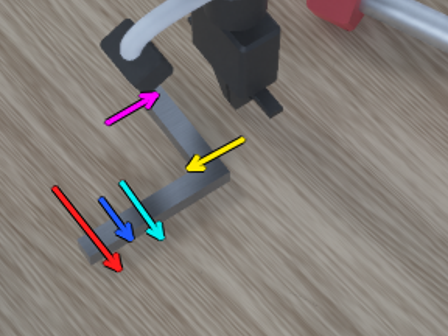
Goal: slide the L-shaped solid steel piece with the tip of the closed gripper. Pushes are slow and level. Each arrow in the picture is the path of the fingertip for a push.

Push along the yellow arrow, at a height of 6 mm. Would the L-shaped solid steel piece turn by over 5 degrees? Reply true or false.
false
